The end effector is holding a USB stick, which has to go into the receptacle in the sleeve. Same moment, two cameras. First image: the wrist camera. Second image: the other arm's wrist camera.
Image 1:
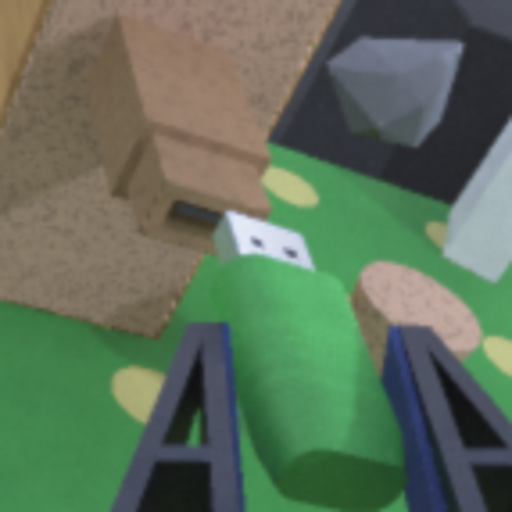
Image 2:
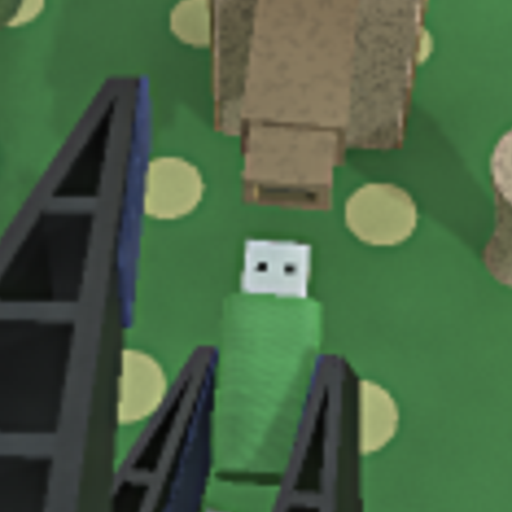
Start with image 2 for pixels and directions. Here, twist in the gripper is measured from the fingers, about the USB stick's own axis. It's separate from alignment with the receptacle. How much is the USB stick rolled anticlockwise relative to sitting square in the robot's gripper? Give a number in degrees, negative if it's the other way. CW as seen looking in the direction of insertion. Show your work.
Across its leading end, its midline runs from (246, 243) to (309, 248)
Square in the fingers, that would run from (249, 249) to (307, 242)
So it's rolled about 25° clockwise
So: -25

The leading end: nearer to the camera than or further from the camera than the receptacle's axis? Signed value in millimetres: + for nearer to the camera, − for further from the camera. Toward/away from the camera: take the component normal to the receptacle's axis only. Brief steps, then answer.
Image 2: leading end at (277, 246), receptacle at (286, 195)
Image 1: leading end at (256, 234), receptacle at (205, 223)
Let g be the gap along the axis, d the offset away from image 2's camera, and s the offset to the right in image 2
s ≈ -0.6 mm
In image 2 it looks 9.8 mm out along the axis: 0.86 g + 0.51 d = 9.8
In image 1 it looks 6.3 mm across the axis (right is positive): -0.67 d + 0.75 s = 6.3
Solving: g = 17.4 mm, d = -10.1 mm
So: 10.1

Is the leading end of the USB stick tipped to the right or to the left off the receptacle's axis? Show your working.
Leading end at (277, 246)
30 mm back along its center line: (266, 395)
If it were straight, that would be at (260, 392)
The difference has a component of 6.2 px to the right
At about 5.54 px/mm, that's 6.2 / 5.54 = 1.1 mm
Its rear end leans asin(1.1 / 30) = 2° that way, so its leading end points to the left
So: Left

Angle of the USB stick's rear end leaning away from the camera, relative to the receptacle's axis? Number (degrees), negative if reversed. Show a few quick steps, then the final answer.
If it were straight, the USB stick would be seen about 62° from end-on
It's seen about 64° from end-on
Its rear end leans 64 - 62 = 2° further from the camera, so its leading end points nearer to the camera
So: 2

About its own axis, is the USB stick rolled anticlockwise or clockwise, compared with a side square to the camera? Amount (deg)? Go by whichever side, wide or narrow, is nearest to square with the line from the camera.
Can't tell exactly from this view: somewhere between 17° clockwise and 16° anticlockwise. I'd look again from closer, or from another side.

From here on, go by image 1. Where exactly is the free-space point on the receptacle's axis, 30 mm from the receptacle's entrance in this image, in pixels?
(243, 348)

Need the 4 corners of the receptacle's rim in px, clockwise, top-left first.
(174, 198), (249, 221), (234, 247), (161, 225)

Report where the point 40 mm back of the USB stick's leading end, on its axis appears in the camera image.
(329, 445)

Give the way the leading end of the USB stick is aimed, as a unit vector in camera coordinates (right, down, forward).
[-0.16, -0.71, 0.69]

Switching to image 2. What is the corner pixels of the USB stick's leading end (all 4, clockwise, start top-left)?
(246, 238), (309, 243), (308, 253), (246, 248)

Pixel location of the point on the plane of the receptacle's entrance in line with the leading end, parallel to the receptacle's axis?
(286, 169)

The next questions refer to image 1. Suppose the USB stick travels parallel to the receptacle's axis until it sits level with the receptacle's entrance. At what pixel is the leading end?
(233, 168)

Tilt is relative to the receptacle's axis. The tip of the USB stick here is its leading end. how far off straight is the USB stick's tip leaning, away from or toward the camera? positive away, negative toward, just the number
-3°

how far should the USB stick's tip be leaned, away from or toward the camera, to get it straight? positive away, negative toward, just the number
+3°
